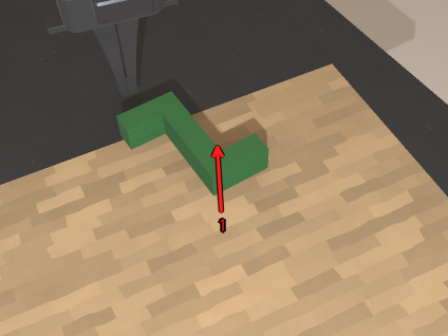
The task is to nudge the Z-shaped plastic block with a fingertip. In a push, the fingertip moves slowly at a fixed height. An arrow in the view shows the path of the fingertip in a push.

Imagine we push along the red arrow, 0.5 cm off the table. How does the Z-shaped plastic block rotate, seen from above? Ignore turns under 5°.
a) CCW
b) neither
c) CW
a
